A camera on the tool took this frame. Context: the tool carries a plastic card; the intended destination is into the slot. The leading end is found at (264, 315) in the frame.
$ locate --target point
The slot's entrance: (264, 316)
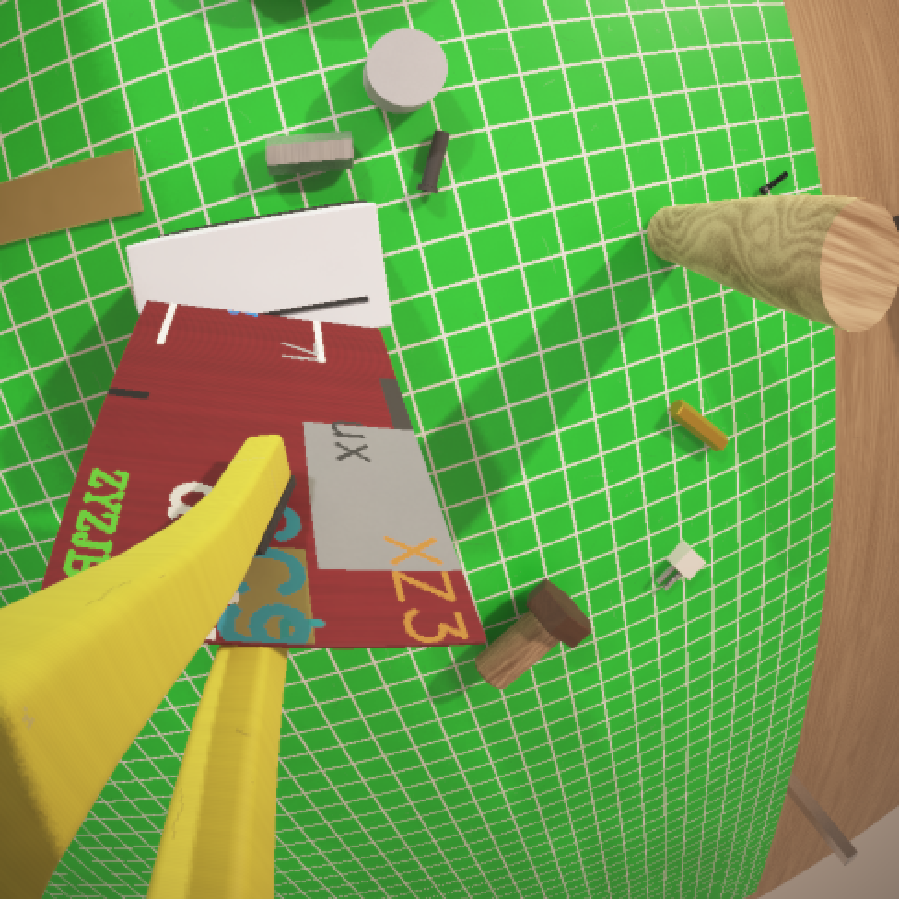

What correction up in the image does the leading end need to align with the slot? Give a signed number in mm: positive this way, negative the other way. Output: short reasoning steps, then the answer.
Leading end at (264, 315), slot at (264, 316)
Gap along the axis ≈ 19.7 mm
Pushed straight in, it lands at (270, 301)
Its miss has a component of 14.6 px up in the image
Scale that way ≈ 3.85 px/mm
Offset = 14.6 / 3.85 = 3.8 mm
=> -3.8
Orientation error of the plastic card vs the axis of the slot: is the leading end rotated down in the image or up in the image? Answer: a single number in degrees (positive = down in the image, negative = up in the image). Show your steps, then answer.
Leading end at (264, 315)
50 mm back along its center line: (260, 453)
If it were straight, that would be at (235, 379)
The difference has a component of 79.1 px down in the image
At about 6.22 px/mm, that's 79.1 / 6.22 = 12.7 mm
Its tail end leans asin(12.7 / 50) = 15° that way, so its leading end points up in the image
=> -15
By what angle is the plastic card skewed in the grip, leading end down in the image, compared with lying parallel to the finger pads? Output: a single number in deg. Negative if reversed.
-15
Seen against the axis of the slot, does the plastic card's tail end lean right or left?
Right
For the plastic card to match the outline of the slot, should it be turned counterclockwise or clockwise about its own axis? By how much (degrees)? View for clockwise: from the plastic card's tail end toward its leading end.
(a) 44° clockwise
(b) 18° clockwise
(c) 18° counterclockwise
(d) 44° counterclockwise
c
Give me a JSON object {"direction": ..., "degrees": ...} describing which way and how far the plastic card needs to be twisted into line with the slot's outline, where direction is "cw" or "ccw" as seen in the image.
{"direction": "ccw", "degrees": 18}
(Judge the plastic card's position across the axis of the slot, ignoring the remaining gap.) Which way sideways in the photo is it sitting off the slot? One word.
right
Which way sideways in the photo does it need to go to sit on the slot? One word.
left
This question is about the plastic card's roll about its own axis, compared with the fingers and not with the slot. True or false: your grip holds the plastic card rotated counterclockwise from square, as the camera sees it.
False
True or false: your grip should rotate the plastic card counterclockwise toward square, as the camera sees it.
True
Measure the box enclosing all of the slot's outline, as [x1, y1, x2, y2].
[164, 295, 367, 337]
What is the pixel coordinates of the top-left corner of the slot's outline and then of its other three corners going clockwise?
(164, 330), (366, 295), (367, 303), (165, 337)
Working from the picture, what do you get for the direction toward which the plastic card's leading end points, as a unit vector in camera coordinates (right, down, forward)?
[-0.23, -0.47, 0.85]
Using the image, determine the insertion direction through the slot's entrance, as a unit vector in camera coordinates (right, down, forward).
[-0.19, -0.23, 0.95]
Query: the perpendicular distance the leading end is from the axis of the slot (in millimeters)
4.2
